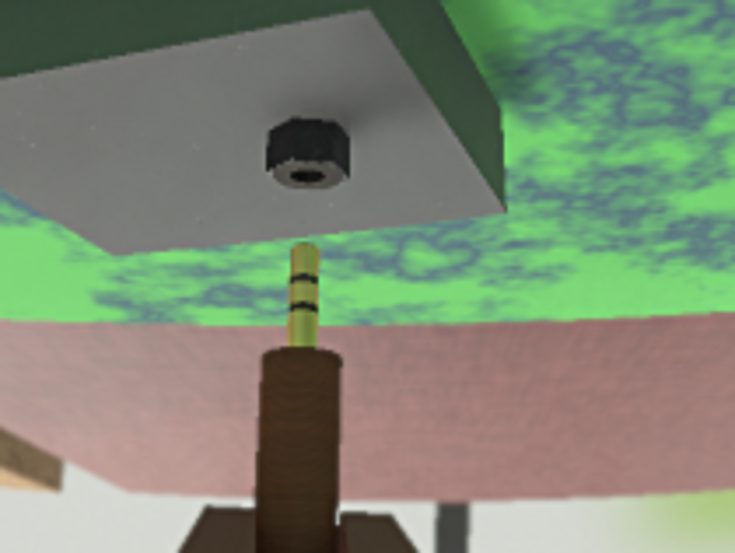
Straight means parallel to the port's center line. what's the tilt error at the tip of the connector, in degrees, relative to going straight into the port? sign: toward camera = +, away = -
-3°
